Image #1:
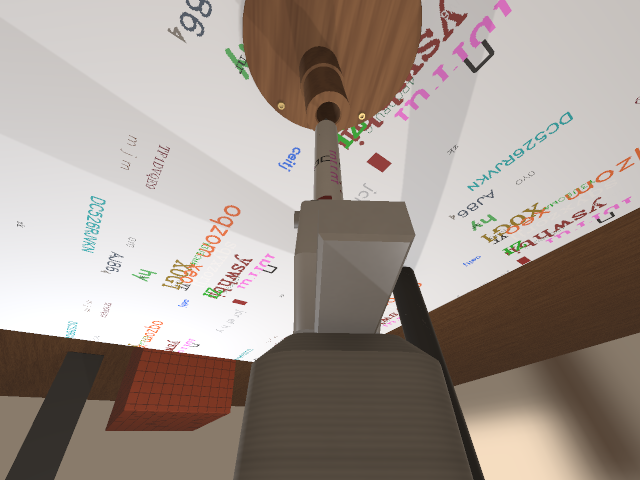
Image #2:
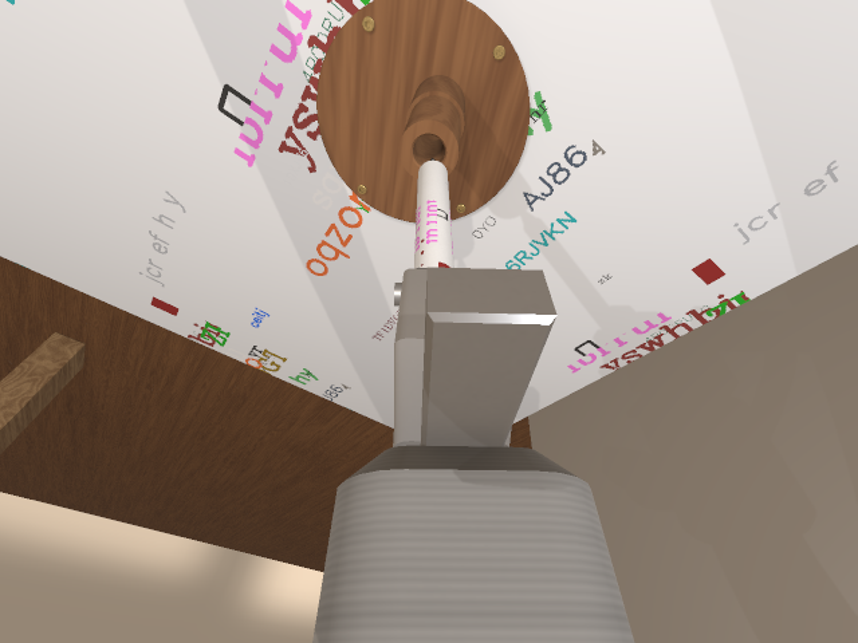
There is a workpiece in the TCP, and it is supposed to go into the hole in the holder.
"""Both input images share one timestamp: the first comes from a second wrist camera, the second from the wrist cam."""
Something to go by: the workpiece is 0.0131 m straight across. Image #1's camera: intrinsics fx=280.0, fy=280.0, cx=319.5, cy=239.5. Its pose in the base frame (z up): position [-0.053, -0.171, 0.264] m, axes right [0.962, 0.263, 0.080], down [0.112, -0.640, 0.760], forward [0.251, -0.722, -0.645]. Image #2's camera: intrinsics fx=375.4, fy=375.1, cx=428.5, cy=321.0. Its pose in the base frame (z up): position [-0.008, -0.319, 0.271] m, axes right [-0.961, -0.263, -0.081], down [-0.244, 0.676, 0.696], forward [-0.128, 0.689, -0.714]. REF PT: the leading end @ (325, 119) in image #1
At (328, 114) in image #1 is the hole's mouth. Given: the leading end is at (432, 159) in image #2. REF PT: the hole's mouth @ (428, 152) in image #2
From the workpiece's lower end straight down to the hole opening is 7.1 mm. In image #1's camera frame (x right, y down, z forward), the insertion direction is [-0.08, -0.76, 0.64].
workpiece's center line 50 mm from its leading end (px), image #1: (327, 162)
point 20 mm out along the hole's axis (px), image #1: (331, 130)
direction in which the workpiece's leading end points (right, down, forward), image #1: [0.00, -0.73, 0.68]
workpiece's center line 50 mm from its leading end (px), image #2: (433, 217)
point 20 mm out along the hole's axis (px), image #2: (425, 169)
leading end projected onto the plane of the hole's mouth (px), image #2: (433, 153)
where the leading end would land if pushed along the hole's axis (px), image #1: (324, 113)

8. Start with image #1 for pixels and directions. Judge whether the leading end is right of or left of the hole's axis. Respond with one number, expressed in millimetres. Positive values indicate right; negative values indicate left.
-2.2

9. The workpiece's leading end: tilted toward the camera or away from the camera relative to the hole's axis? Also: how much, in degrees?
away, 4°

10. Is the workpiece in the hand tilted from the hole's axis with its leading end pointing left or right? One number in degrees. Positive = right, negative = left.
+4

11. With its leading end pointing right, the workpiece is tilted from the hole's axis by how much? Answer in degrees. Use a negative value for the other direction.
+4

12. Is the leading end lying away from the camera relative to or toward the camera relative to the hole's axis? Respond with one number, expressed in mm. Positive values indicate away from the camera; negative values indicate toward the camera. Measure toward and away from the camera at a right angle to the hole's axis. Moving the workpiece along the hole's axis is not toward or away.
-1.0

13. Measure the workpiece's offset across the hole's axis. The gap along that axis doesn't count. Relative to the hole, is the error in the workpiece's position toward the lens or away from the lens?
Toward the lens

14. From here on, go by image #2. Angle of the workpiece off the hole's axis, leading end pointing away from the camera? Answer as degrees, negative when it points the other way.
-2

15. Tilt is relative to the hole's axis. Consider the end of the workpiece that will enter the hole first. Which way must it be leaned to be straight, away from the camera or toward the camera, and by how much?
Away from the camera, 2°

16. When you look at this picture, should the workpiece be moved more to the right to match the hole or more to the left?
left
